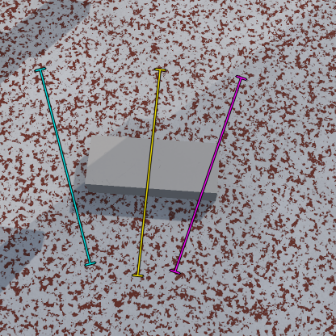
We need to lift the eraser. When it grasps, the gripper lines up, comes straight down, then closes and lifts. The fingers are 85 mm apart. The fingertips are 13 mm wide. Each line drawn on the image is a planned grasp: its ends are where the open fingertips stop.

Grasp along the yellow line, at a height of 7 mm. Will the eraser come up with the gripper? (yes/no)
yes
